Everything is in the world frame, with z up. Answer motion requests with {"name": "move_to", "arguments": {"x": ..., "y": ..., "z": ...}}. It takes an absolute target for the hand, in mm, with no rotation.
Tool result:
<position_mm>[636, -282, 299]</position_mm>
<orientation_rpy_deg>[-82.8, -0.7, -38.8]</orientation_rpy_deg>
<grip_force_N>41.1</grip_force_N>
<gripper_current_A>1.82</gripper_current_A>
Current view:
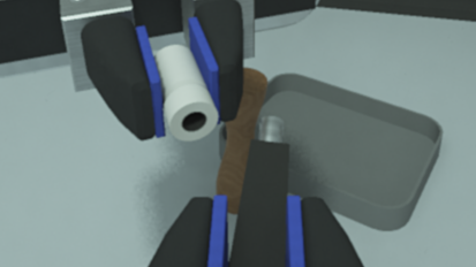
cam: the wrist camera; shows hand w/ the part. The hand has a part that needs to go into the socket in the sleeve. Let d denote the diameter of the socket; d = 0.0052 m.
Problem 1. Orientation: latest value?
[-82.8, -0.7, -38.8]
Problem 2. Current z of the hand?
299 mm
